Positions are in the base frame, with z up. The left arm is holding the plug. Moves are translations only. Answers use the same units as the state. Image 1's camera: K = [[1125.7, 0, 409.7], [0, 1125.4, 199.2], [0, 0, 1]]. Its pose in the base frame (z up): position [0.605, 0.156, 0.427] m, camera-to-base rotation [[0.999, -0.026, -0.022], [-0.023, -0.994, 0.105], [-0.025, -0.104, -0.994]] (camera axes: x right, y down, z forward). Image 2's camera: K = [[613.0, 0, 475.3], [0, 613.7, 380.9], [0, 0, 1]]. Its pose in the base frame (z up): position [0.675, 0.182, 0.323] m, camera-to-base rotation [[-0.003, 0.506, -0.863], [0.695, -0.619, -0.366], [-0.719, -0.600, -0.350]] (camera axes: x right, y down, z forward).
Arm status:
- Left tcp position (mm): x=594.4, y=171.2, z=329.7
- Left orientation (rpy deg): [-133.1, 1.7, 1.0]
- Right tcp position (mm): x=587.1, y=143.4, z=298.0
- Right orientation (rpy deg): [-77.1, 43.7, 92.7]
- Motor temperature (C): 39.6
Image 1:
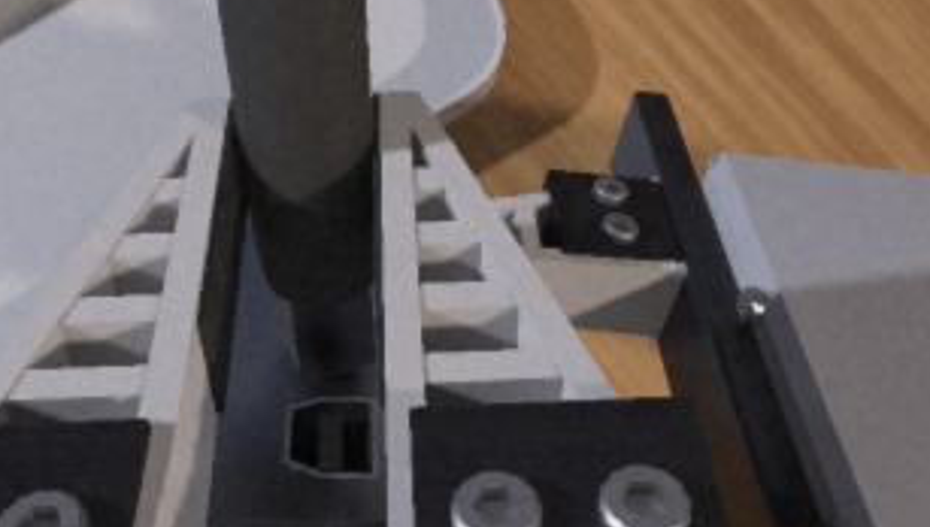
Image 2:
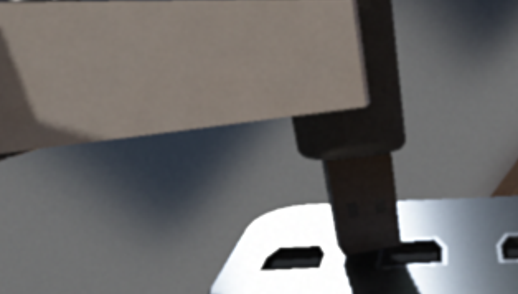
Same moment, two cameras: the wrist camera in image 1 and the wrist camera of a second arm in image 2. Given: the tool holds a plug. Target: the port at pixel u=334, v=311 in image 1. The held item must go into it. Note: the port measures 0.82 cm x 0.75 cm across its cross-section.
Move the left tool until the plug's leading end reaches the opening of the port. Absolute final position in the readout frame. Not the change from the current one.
x=594.7, y=174.8, z=324.5
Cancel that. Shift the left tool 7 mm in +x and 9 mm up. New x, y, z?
x=601.4, y=171.2, z=338.7
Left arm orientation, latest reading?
[-133.1, 1.7, 1.0]
